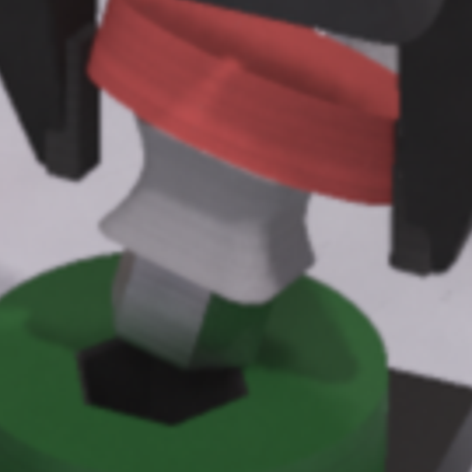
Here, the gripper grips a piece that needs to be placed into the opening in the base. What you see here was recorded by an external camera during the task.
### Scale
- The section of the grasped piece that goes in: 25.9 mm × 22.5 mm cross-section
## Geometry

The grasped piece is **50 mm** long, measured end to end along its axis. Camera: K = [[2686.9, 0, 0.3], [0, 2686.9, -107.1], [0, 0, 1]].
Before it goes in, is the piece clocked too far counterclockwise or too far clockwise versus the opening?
clockwise
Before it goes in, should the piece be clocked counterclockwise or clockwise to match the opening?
counterclockwise
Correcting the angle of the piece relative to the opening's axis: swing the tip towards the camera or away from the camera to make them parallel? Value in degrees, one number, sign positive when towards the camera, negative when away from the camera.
-5
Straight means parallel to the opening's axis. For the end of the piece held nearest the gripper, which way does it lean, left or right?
right
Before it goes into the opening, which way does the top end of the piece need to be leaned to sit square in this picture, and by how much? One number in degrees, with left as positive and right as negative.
15°
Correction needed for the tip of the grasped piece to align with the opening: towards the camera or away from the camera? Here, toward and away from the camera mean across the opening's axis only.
Towards
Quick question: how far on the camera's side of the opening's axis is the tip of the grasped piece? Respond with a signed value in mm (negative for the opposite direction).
-6.4
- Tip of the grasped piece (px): (180, 331)
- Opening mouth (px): (160, 373)
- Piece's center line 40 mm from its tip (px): (251, 103)
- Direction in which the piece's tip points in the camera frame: [-0.25, 0.92, 0.32]
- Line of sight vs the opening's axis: 57 deg
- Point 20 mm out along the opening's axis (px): (161, 261)
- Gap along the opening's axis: 3.6 mm
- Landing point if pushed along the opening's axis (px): (179, 351)
